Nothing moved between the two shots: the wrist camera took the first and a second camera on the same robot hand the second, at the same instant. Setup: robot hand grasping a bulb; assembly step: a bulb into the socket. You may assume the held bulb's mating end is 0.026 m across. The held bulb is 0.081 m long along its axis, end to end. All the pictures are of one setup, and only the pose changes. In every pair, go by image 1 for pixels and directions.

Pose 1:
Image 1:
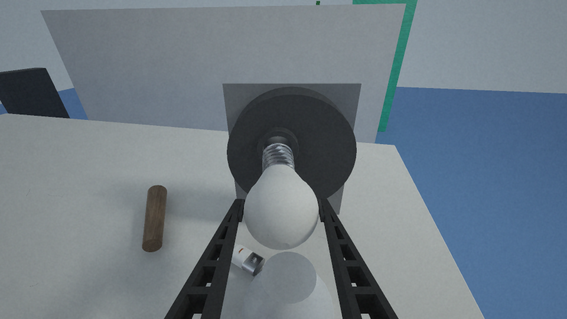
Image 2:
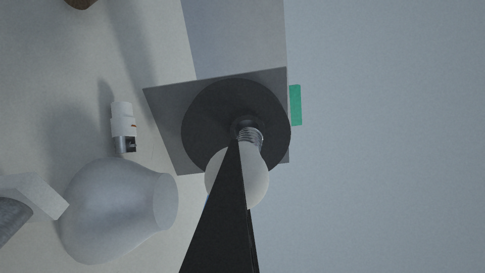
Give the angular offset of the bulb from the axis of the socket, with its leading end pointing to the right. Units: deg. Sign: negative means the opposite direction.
-4
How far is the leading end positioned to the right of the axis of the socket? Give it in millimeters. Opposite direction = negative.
0
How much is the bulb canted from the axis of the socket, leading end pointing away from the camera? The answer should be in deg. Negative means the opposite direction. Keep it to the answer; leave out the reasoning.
-14
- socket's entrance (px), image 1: (277, 150)
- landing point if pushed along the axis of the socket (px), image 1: (277, 147)

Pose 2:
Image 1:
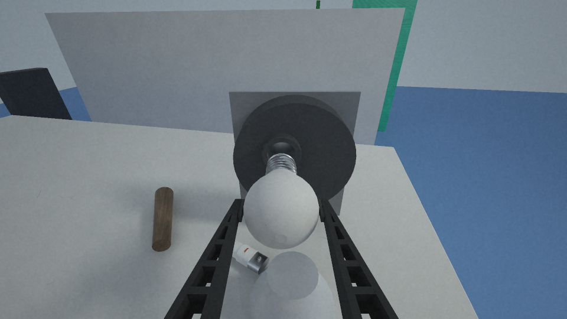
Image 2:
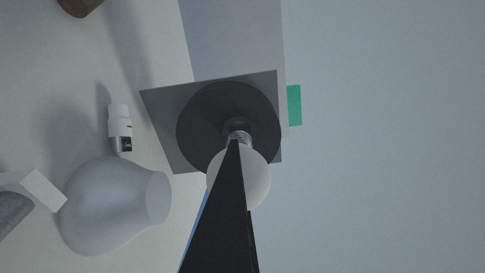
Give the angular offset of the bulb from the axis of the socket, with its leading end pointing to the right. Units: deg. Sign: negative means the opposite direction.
0
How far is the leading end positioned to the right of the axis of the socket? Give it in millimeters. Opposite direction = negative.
0
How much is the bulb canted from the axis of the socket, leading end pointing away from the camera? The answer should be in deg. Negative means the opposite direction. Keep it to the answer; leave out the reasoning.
0
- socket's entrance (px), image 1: (281, 155)
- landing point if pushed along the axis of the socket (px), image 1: (281, 154)

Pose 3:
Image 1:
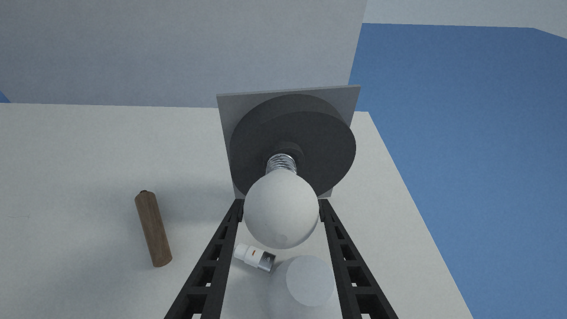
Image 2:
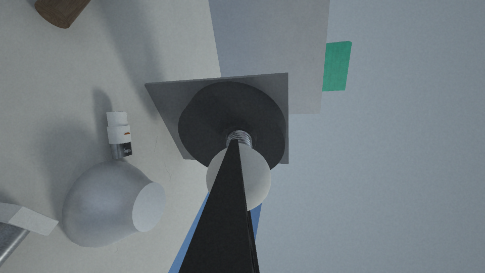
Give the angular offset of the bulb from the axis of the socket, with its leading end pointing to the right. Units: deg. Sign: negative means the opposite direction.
8
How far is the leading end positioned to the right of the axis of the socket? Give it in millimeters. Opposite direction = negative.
-3
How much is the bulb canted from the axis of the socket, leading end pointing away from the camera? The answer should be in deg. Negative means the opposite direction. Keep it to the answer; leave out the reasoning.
16
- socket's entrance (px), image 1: (284, 163)
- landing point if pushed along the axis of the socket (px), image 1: (280, 162)
